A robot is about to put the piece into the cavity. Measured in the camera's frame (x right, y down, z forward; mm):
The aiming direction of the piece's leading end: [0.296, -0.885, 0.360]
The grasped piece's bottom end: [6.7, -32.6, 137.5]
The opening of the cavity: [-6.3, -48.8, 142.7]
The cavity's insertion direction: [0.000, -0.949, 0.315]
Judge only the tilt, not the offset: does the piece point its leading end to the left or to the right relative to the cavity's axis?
Right

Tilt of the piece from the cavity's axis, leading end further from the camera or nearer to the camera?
Further

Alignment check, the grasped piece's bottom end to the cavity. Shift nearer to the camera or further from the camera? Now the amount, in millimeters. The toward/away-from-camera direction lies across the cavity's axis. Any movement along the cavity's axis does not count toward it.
Nearer, 0.1 mm

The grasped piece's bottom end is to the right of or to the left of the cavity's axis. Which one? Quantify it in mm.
Right, 12.9 mm
